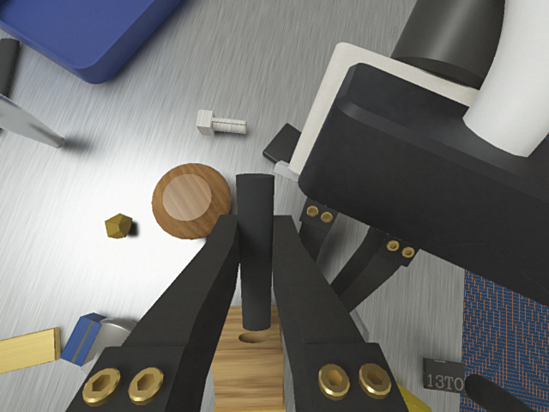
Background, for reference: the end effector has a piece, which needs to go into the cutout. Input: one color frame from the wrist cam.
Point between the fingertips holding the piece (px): x=256, y=235

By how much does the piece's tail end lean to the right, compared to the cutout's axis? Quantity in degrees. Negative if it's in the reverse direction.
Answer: 1

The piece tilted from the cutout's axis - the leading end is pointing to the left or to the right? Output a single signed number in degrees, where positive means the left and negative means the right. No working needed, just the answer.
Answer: 1

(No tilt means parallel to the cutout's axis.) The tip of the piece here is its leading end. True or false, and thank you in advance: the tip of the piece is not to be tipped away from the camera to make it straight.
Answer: True

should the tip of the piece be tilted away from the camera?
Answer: no
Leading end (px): x=256, y=326
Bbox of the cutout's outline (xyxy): [238, 331, 269, 343]
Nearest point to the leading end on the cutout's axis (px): x=254, y=331
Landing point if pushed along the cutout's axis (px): x=256, y=331
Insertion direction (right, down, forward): [0.00, 0.94, 0.33]
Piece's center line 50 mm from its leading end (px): x=256, y=258
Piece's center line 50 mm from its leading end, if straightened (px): x=254, y=252
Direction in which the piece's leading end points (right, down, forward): [-0.03, 0.90, 0.44]
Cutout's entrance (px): x=254, y=337

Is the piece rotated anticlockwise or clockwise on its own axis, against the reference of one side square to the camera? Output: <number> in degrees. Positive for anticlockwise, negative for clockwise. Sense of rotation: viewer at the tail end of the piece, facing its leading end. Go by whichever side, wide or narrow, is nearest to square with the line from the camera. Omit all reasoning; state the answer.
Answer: -2

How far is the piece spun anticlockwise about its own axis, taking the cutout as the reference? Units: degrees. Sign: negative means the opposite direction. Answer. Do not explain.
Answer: 0
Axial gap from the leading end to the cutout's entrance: 4.2 mm

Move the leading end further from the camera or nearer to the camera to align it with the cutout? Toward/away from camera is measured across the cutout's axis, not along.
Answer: Nearer

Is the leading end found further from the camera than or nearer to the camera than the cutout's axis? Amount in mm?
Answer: Further, 3.7 mm
